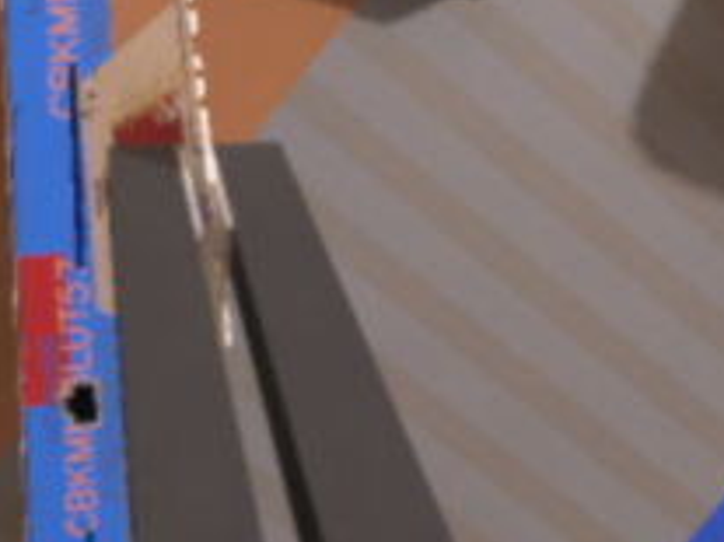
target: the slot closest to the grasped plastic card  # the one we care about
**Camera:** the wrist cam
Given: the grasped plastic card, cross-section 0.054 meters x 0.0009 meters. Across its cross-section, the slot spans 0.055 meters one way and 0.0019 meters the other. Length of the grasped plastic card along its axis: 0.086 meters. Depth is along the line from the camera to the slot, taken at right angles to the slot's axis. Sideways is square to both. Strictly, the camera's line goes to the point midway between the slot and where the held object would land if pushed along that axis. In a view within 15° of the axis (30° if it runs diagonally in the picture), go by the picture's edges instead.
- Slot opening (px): (75,169)
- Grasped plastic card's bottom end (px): (89,195)
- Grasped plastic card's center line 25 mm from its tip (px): (113,188)
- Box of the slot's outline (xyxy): [68, 66, 83, 269]
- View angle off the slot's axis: 15°
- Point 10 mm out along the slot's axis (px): (79,178)
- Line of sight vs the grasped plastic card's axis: 13°
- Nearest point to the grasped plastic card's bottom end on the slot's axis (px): (84,187)
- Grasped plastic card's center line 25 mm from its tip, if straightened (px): (102,226)
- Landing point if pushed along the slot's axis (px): (80,176)
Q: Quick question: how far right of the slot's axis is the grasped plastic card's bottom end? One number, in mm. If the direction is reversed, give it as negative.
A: 0
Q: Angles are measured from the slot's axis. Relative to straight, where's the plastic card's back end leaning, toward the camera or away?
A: It's leaning toward the camera.
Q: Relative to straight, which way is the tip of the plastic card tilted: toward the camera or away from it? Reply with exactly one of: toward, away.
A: away
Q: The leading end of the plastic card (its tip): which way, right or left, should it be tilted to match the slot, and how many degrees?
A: Right, 12°
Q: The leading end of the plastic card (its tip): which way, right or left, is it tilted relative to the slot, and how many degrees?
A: Left, 12°
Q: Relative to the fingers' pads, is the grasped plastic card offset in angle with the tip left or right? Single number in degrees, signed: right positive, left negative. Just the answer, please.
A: -12
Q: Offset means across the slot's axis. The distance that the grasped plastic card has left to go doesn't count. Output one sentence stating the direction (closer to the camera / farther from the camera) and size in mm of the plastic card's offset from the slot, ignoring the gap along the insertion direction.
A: The plastic card is 2 mm farther from the camera.
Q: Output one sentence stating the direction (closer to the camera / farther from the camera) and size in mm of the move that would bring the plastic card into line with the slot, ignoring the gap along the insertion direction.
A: Move it 2 mm closer to the camera.
